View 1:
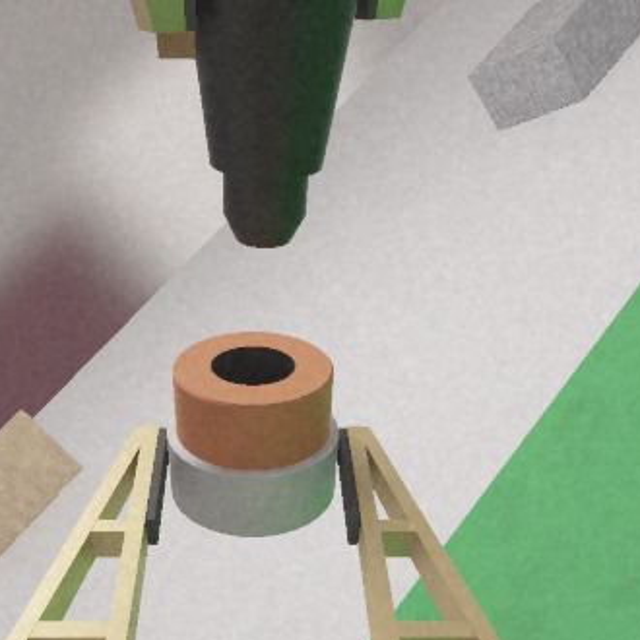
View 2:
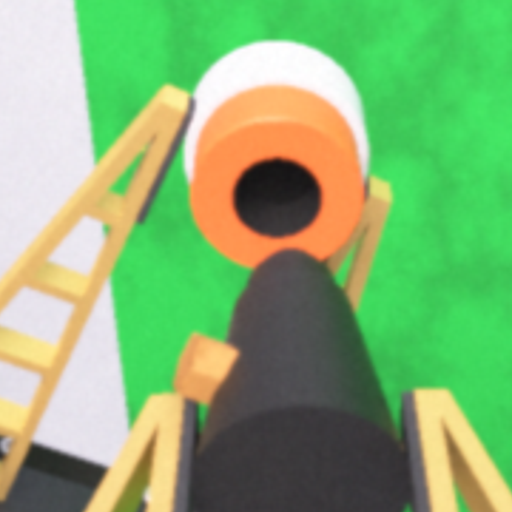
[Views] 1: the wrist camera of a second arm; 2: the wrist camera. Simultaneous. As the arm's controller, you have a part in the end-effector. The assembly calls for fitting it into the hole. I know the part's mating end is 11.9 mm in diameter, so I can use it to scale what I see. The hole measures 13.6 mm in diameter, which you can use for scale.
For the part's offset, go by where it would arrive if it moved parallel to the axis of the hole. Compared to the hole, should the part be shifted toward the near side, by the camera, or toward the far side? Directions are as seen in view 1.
Toward the near side, 0.8 mm.
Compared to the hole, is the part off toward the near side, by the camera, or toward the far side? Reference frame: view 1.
Toward the far side, 0.8 mm.
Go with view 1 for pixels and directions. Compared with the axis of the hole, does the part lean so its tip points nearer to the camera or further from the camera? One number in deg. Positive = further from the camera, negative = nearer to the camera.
1
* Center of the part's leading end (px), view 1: (263, 238)
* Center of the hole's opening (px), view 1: (253, 364)
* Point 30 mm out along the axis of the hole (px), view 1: (253, 169)
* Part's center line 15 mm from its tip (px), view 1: (267, 129)
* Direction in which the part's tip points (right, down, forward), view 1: [-0.03, 0.81, 0.58]
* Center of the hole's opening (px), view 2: (277, 198)
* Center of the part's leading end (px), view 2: (290, 272)
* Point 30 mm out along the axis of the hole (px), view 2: (278, 314)
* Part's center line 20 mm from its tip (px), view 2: (295, 365)
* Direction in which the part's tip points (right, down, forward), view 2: [-0.04, -0.66, 0.75]
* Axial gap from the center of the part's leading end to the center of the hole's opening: 20.2 mm
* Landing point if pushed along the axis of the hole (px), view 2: (288, 198)
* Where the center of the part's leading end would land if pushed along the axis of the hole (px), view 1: (262, 362)
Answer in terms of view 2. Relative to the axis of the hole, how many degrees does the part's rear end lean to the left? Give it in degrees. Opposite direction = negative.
-1
